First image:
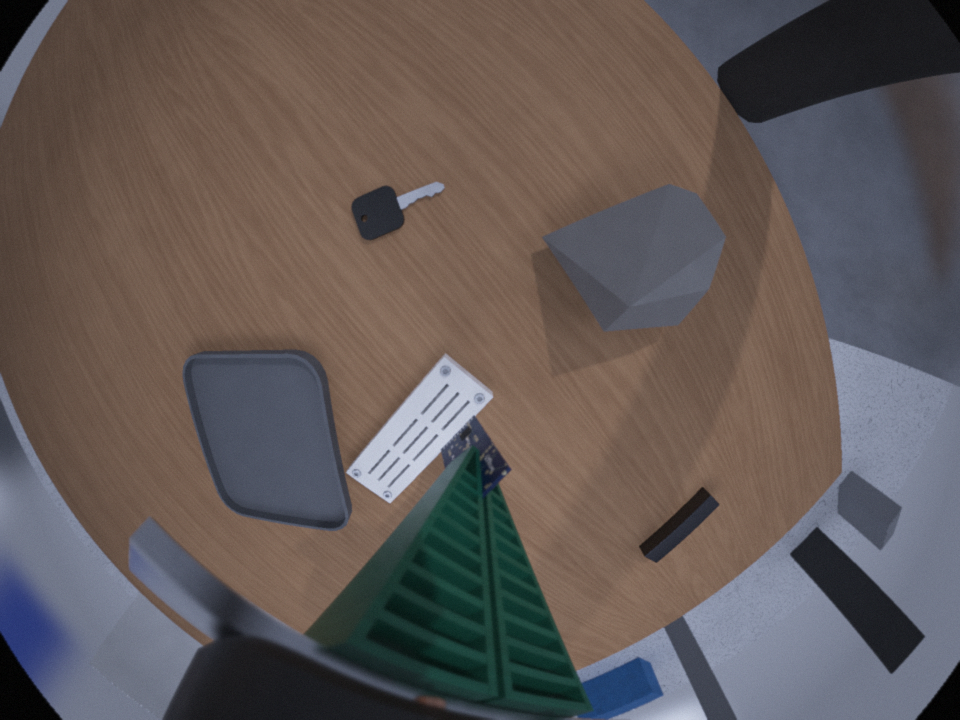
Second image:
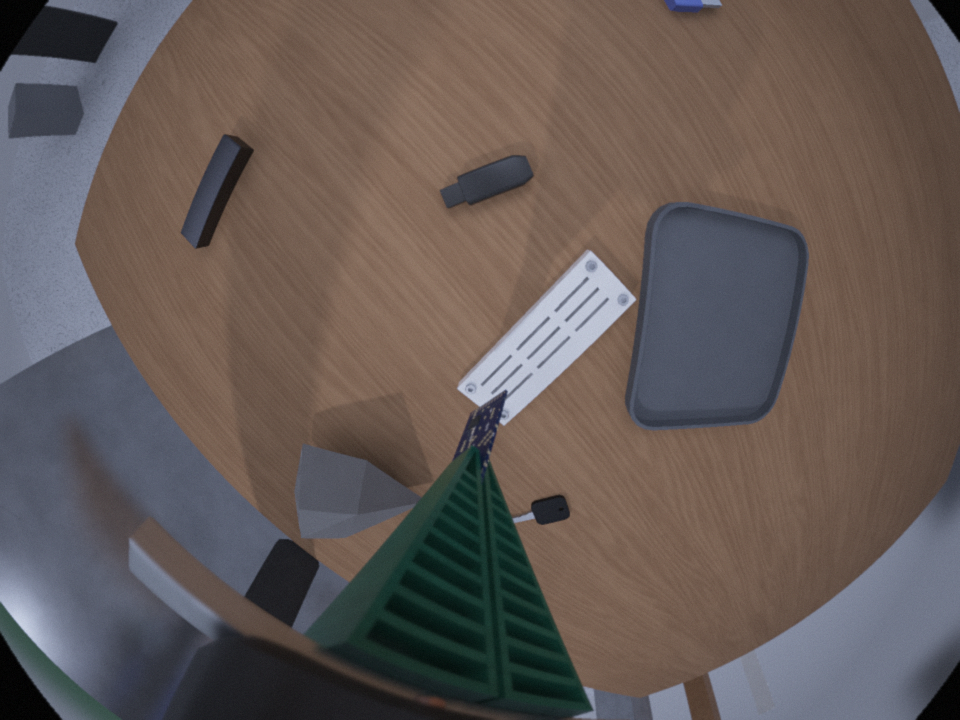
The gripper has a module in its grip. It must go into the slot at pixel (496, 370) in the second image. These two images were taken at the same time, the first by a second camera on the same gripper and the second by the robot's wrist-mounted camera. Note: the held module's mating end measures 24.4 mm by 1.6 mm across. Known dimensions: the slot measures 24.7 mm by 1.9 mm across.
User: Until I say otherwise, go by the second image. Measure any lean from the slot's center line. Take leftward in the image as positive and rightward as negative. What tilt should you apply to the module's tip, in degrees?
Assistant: 8°

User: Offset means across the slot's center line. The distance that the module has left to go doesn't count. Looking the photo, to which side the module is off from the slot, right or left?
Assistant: Left

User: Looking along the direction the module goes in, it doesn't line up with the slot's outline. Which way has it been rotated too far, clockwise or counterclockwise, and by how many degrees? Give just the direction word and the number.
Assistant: clockwise 4

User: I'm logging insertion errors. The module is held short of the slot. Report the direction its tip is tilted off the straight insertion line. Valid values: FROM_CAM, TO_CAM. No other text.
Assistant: TO_CAM

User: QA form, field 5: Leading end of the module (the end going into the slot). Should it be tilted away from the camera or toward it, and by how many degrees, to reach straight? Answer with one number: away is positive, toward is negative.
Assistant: 11°

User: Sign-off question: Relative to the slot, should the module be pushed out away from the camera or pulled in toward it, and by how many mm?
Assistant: In toward the camera, 4 mm
